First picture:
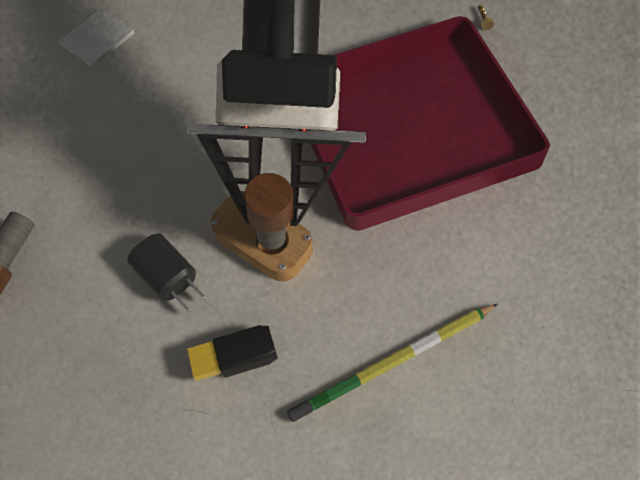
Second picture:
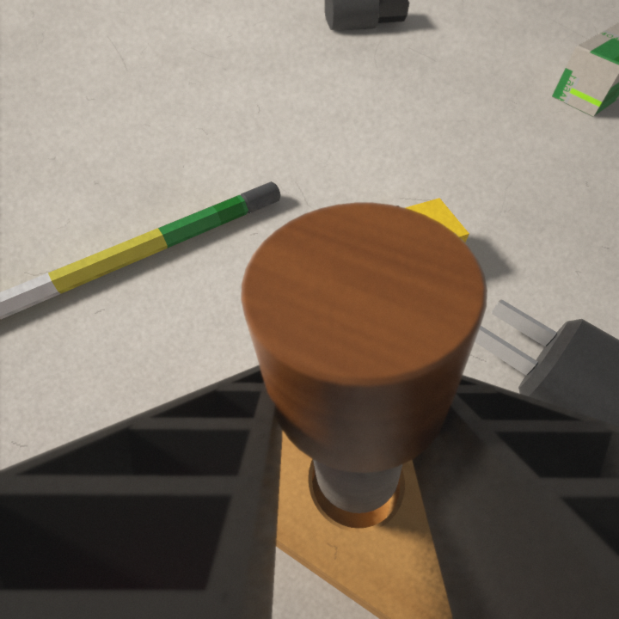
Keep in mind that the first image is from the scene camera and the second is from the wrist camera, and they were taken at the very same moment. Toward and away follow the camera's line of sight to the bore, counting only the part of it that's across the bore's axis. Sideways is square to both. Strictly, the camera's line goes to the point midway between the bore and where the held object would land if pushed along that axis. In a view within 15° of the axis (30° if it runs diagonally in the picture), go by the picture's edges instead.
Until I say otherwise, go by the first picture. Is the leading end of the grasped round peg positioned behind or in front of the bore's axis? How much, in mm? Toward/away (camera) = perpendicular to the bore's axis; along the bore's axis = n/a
In front, 0.8 mm
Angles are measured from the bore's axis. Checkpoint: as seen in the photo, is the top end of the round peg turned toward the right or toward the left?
right
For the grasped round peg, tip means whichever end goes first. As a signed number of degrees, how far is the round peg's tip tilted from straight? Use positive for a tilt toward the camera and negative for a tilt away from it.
-6°
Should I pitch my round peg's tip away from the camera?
No.
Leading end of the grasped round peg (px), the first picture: (271, 236)
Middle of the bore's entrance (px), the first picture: (272, 239)
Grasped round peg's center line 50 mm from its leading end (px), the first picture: (269, 203)
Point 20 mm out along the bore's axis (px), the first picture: (268, 225)
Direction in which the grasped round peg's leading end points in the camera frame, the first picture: [-0.04, 0.39, 0.92]
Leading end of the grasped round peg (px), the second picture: (357, 469)
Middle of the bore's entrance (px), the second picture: (356, 479)
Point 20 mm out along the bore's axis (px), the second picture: (367, 452)
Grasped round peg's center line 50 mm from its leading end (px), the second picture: (359, 338)
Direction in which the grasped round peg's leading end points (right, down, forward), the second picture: [0.08, 0.63, 0.77]
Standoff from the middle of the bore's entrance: 5.7 mm
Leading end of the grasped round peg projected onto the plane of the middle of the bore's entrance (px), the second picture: (354, 476)
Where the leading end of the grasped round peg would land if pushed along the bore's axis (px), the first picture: (272, 240)
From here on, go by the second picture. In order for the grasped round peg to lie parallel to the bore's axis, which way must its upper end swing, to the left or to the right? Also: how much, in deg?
Right, 7°
